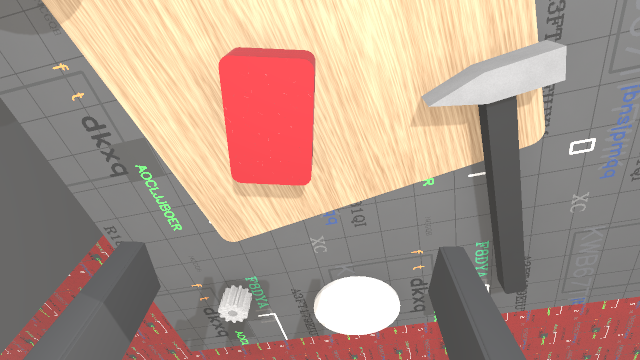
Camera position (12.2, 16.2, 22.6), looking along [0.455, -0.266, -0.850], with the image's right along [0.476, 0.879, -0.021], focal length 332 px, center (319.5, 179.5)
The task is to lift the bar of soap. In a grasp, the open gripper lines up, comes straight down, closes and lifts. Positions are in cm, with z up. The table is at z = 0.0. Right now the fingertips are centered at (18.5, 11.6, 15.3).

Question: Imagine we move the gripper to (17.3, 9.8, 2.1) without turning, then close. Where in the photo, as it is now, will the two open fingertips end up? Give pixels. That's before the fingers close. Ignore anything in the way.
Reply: (209, 110) and (344, 111)

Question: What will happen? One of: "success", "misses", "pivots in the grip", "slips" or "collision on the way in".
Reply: success
